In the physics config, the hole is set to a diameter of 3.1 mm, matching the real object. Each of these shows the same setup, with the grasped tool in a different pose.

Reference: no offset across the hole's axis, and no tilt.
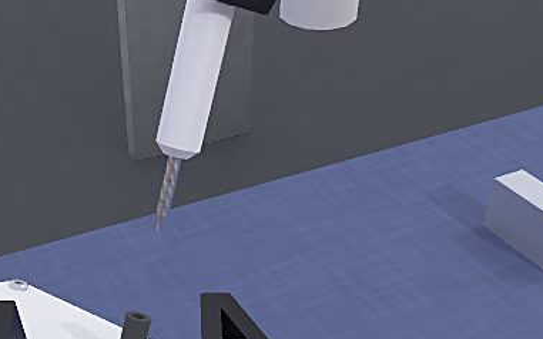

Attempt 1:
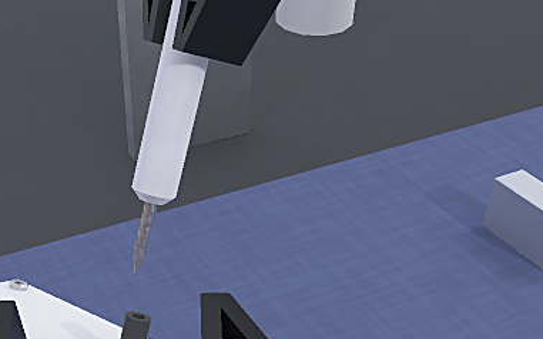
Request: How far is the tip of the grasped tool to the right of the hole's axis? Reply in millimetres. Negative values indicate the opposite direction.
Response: -2.9

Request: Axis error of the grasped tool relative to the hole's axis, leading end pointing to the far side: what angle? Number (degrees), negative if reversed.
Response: 1

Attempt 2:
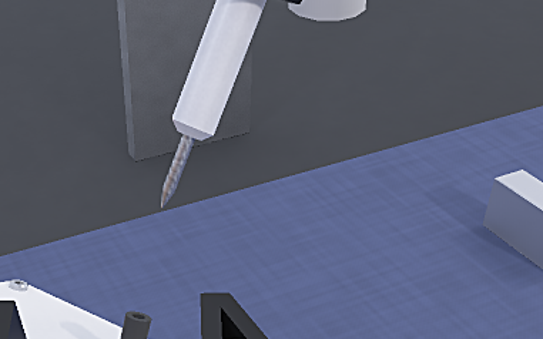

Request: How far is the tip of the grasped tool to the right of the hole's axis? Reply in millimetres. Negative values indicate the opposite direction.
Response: -0.4

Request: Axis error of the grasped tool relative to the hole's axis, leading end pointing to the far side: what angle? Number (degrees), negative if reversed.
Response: -4

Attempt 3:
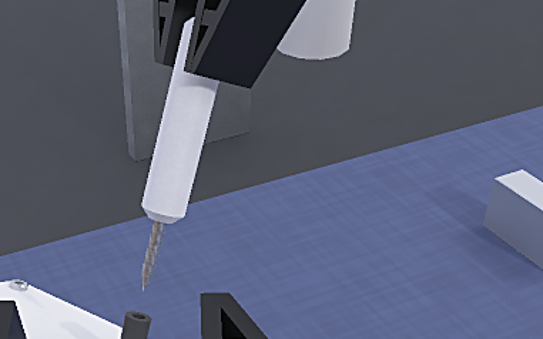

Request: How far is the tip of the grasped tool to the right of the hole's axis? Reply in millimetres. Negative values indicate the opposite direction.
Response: -0.3

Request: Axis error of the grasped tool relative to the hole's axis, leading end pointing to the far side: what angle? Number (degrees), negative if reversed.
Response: -1

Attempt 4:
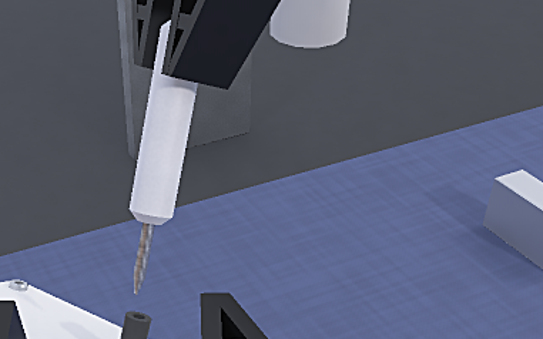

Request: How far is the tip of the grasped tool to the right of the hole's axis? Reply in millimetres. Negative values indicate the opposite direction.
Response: -1.6

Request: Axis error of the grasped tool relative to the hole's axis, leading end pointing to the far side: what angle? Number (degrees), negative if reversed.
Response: -5

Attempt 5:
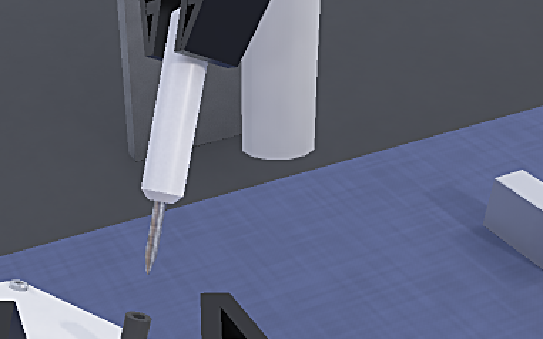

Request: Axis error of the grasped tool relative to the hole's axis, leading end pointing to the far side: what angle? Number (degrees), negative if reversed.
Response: -11

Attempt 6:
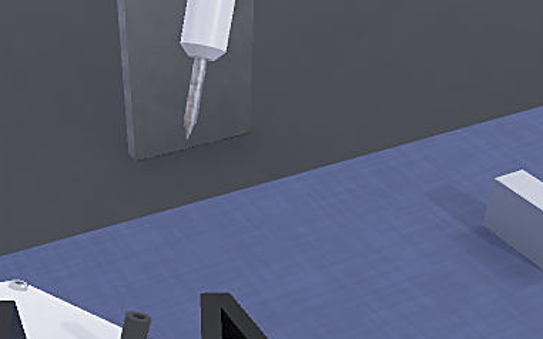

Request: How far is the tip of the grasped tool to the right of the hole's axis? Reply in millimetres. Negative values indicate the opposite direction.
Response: 1.5

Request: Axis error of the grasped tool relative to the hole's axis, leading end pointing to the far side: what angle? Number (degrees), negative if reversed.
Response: -7

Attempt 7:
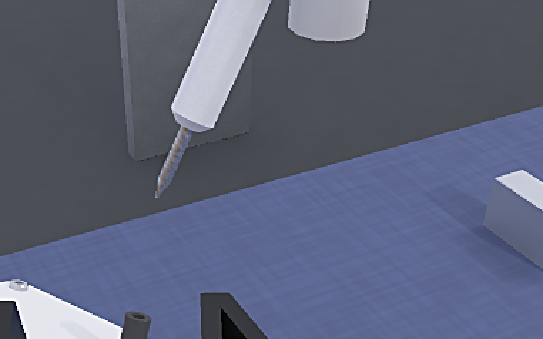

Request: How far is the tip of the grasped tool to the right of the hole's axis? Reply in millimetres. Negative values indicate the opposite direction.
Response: -2.0

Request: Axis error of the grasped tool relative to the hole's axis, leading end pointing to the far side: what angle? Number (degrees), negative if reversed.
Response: 4
